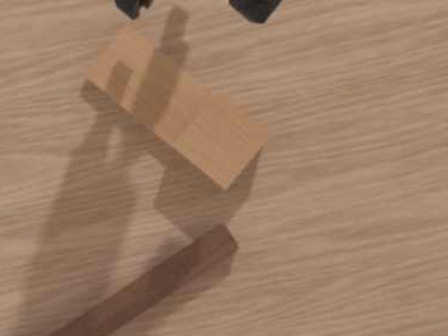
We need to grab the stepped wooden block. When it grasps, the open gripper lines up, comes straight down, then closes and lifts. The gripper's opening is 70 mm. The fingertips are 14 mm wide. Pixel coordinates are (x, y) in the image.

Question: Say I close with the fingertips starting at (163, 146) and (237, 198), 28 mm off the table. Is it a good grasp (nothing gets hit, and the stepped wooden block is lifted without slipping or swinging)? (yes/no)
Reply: yes
